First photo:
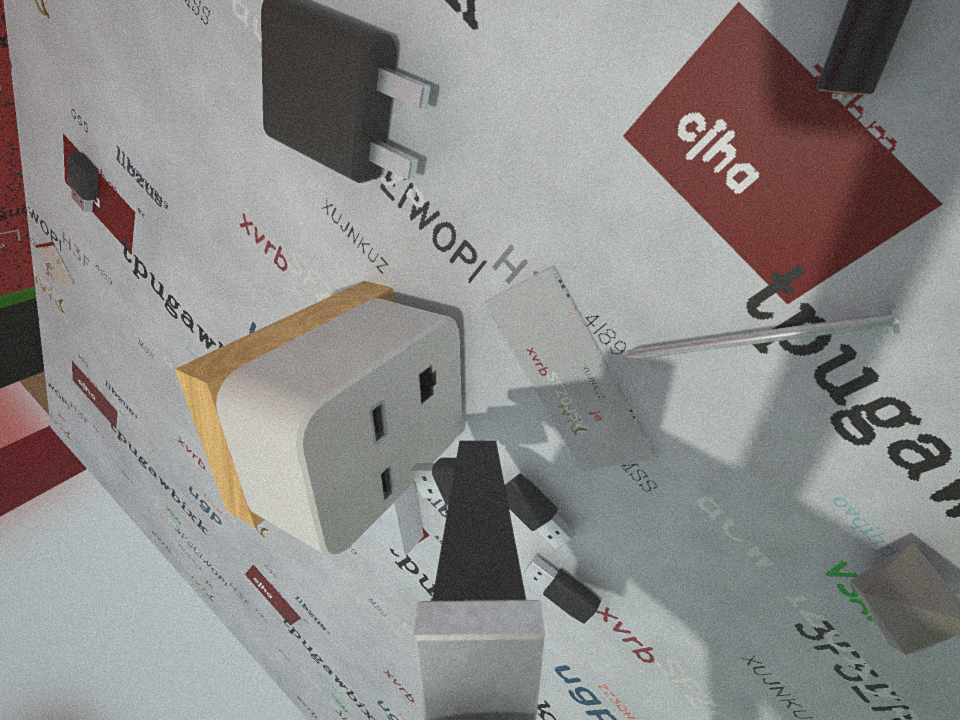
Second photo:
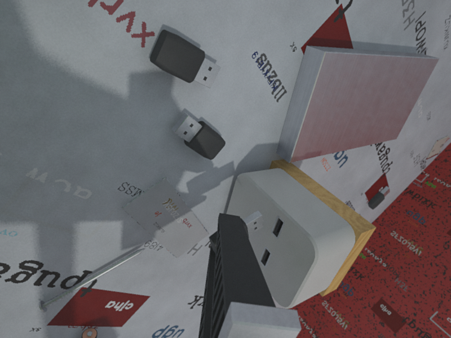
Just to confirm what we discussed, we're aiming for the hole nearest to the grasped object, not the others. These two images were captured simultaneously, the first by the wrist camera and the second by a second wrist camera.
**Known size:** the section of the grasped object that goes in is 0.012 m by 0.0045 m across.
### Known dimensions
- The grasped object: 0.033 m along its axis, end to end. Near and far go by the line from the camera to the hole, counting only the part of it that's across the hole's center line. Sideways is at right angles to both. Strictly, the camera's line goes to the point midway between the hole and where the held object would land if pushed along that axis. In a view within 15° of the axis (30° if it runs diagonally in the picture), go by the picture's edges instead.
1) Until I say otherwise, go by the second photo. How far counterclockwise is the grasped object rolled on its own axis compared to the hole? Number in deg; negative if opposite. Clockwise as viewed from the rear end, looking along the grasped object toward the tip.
0
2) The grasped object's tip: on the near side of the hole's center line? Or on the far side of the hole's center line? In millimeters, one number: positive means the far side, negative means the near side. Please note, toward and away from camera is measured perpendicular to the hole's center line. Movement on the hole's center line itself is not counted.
3.7
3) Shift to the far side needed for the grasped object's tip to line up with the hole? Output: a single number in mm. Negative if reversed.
-3.7
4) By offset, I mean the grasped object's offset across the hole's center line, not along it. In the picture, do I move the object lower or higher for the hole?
Move it lower in the picture.
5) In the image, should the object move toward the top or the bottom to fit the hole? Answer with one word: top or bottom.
bottom
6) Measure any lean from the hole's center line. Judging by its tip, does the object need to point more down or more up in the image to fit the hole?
down
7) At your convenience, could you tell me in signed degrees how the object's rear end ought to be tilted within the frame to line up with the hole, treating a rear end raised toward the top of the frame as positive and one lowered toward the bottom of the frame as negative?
+14°
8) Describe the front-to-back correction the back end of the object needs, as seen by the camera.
Leaning toward the camera
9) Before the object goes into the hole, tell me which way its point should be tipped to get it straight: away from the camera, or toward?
Away
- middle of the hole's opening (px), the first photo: [387, 483]
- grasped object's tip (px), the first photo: [419, 480]
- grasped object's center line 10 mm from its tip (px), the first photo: [440, 481]
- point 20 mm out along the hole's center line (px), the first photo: [434, 505]
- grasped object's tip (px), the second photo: [260, 218]
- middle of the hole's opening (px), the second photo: [277, 227]
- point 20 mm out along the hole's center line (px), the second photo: [252, 235]
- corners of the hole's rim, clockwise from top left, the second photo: [278, 217], [283, 222], [277, 237], [272, 232]
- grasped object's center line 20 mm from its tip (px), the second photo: [233, 235]
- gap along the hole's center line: 7.5 mm
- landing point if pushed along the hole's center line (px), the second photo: [270, 216]
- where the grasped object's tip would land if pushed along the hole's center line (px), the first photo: [402, 472]
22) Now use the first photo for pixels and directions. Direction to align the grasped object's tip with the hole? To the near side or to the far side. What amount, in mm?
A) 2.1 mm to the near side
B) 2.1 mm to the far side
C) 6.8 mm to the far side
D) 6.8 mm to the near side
D
